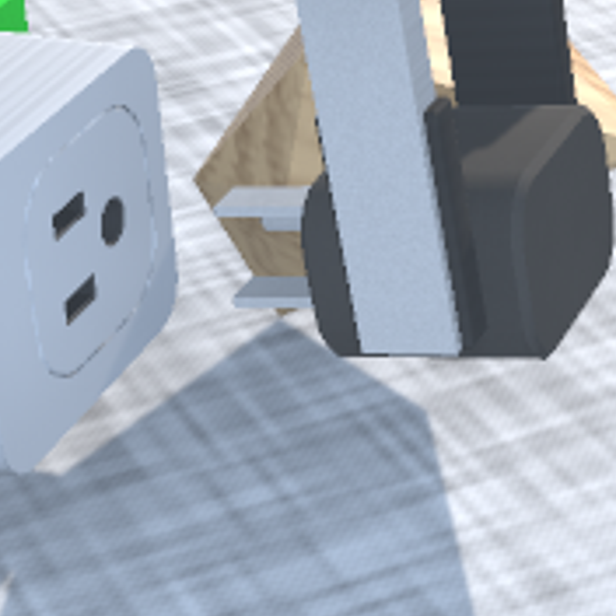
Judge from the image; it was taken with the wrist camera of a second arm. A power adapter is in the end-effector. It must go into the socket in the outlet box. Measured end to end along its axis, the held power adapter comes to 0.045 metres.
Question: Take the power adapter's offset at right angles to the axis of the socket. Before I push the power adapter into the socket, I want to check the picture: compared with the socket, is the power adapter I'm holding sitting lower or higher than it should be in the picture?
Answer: higher
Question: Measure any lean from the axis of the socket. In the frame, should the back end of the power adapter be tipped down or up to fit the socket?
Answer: down
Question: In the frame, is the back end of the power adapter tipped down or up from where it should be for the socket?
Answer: up
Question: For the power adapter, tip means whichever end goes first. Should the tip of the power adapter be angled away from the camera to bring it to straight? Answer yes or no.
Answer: no
